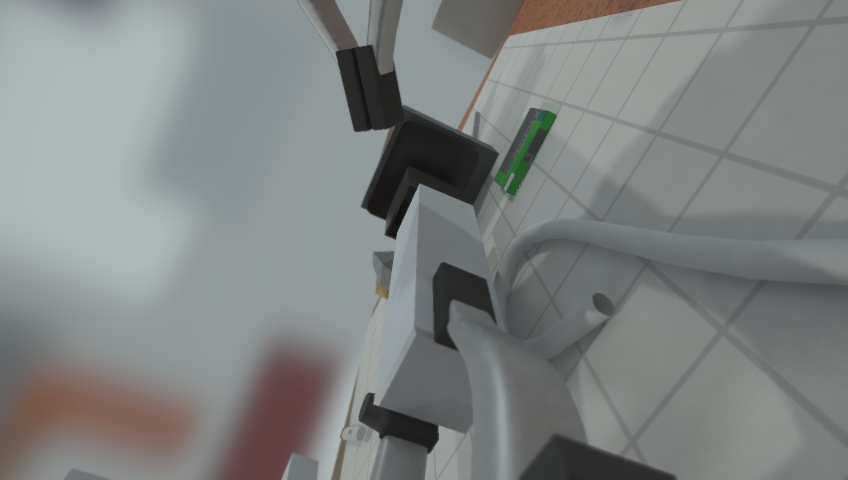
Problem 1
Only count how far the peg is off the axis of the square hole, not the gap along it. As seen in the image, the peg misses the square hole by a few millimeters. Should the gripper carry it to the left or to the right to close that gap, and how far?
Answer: To the left, 5.6 mm
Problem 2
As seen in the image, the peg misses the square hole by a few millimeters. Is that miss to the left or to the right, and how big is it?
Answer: To the right, 5.6 mm
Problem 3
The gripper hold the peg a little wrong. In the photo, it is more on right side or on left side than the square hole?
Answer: Right side
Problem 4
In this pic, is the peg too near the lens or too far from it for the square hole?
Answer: Too near
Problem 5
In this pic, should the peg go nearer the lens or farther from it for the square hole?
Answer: Farther
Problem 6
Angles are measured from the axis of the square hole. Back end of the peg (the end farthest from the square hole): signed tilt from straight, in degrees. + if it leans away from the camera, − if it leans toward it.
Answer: 4.0°
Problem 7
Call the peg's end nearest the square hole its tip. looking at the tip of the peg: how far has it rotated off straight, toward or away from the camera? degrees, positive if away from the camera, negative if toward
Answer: -4.0°
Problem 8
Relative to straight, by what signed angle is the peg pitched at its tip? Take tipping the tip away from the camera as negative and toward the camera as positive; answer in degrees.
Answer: +4.0°
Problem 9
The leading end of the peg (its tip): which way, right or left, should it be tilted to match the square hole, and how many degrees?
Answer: Left, 2.6°
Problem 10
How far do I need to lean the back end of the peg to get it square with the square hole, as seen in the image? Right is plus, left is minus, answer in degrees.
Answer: 2.6°
